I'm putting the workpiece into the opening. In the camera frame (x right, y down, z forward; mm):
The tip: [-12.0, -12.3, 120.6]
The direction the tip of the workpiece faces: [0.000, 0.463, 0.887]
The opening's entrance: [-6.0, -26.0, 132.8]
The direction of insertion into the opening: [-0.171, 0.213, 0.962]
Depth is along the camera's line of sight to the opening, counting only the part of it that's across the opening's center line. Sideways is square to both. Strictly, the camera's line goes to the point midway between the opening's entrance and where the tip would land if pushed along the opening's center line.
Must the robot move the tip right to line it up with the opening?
Yes

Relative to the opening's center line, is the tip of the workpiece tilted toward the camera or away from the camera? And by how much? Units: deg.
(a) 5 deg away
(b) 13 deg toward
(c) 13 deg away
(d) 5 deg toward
b

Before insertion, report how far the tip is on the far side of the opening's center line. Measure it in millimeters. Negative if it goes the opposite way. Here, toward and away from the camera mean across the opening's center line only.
-17

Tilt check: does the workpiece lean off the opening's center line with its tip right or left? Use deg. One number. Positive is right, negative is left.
+13
